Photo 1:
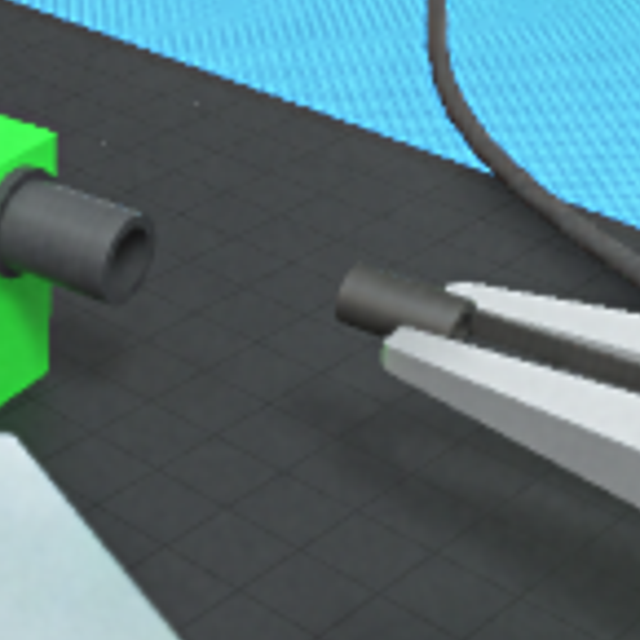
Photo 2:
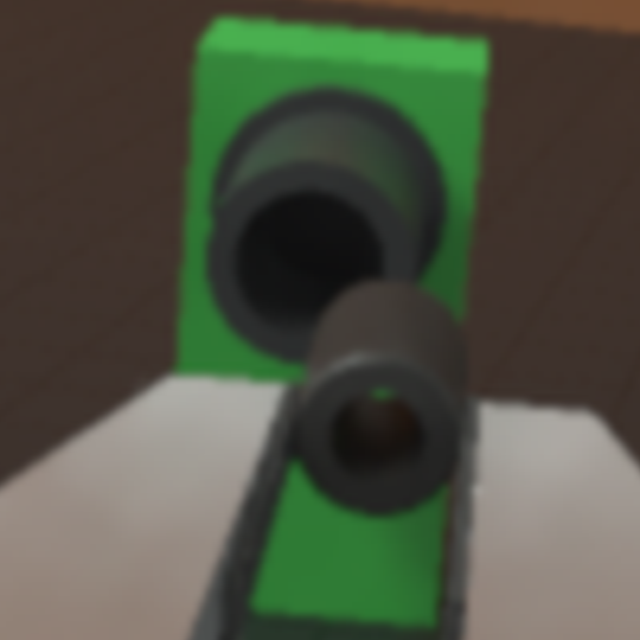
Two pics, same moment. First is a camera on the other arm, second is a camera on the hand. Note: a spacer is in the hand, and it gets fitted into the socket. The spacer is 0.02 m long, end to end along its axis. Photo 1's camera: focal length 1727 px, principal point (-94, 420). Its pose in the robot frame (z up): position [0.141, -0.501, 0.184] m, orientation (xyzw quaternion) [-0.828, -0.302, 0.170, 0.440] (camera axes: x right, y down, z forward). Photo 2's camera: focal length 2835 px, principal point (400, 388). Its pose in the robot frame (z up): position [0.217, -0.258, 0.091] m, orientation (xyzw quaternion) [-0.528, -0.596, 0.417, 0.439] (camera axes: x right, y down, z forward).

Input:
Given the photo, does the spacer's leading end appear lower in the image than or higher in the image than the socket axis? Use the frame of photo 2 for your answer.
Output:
higher
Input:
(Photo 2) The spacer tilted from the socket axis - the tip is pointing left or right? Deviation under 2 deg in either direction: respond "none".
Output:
none
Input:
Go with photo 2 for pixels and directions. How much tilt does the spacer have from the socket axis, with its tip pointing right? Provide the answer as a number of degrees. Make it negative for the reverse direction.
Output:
0
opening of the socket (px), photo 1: (129, 260)
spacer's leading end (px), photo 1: (350, 293)
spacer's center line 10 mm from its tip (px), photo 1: (407, 311)
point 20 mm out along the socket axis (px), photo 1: (228, 295)
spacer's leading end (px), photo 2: (389, 355)
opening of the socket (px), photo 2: (309, 264)
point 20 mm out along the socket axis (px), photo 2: (289, 325)
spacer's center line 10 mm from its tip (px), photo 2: (383, 395)
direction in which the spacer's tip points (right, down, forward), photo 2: [0.04, -0.27, 0.96]
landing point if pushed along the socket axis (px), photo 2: (411, 233)
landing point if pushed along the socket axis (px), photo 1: (155, 227)
